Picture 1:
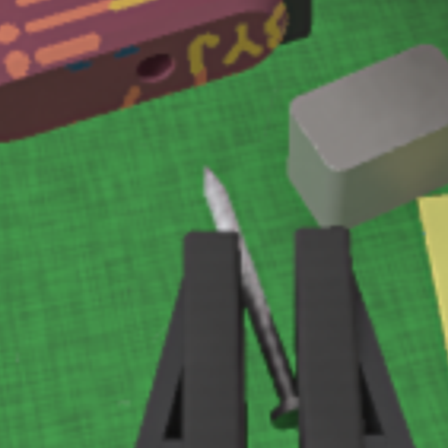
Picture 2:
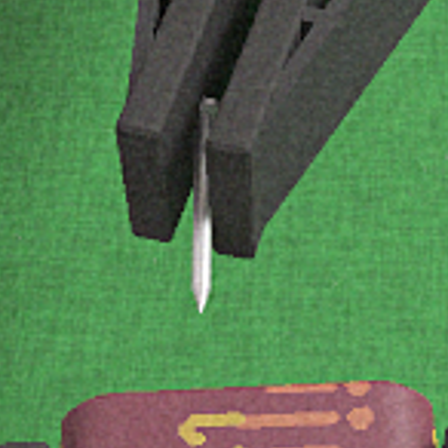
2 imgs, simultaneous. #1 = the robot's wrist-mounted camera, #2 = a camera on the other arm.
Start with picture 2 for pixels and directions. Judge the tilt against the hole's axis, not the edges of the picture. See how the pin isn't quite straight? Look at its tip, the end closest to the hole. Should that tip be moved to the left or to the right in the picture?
Right
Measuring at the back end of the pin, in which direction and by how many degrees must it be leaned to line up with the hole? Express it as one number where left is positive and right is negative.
+2°
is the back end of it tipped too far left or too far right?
right
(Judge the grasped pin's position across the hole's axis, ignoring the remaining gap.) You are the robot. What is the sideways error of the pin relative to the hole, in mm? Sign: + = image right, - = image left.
-1.2 mm
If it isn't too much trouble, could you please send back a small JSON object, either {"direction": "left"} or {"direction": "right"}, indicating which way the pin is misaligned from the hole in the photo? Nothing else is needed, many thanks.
{"direction": "left"}
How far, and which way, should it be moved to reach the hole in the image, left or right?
1.2 mm right
